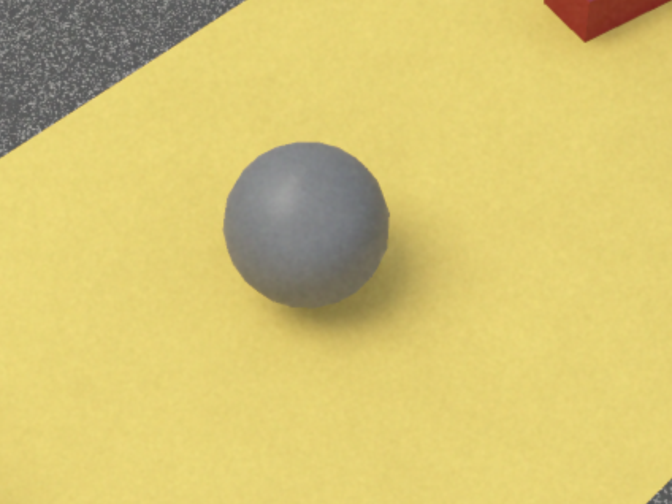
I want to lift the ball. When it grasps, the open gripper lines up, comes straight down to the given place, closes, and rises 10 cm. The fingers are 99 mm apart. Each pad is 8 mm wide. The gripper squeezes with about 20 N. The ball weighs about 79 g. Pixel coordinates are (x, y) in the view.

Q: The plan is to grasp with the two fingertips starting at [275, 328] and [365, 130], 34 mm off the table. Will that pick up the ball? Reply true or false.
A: true
